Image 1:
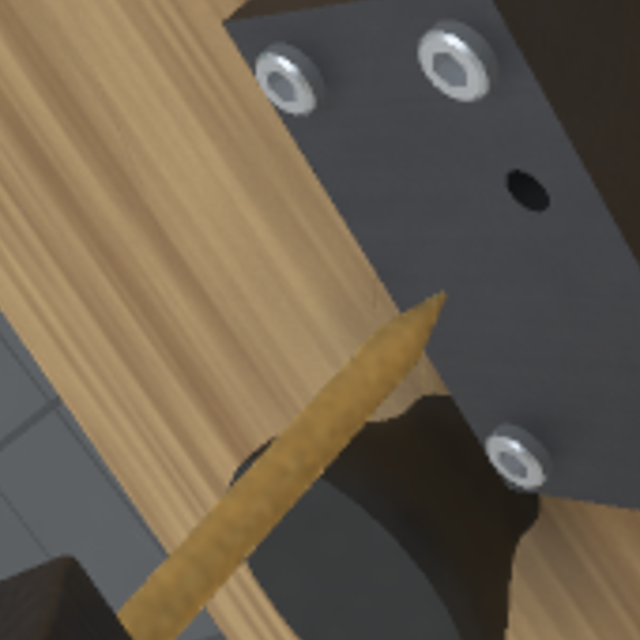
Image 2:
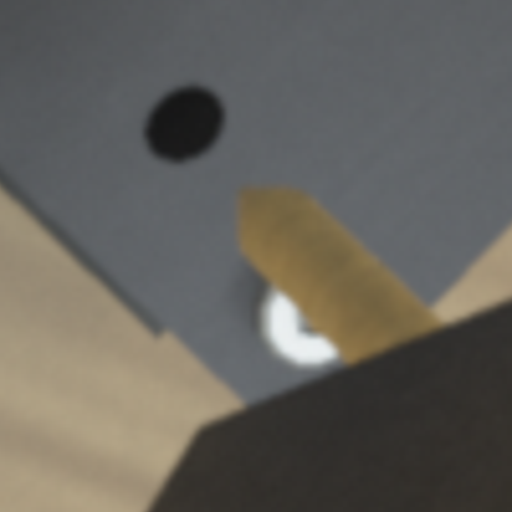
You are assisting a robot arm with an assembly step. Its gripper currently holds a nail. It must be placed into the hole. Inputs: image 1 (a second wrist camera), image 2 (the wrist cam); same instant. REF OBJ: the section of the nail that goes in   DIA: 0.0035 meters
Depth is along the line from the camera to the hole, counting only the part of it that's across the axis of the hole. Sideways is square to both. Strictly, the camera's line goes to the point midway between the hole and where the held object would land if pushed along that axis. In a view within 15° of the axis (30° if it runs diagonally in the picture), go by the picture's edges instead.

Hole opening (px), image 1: [527, 191]
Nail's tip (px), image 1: [443, 294]
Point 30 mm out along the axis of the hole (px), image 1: [262, 488]
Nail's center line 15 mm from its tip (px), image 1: [307, 445]
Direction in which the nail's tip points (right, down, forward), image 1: [0.57, -0.53, 0.63]
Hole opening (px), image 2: [185, 124]
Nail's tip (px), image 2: [243, 191]
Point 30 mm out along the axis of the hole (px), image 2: [398, 297]
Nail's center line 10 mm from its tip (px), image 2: [312, 260]
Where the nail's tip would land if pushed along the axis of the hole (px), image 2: [173, 132]
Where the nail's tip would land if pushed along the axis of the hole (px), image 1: [534, 192]
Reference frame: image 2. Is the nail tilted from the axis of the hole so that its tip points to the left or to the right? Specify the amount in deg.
1° right
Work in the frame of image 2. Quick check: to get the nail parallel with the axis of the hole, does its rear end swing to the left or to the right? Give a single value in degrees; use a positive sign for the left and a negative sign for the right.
-1
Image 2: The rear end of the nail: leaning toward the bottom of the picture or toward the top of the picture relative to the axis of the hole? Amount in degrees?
2° down
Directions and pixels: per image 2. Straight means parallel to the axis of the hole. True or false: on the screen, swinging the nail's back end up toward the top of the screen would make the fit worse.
False
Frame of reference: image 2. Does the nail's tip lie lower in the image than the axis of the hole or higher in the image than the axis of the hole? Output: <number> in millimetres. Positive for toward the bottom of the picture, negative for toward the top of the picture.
0.3
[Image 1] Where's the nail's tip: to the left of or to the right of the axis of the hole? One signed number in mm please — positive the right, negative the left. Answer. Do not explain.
0.4
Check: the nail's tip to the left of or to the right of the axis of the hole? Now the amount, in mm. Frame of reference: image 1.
0.4 mm right
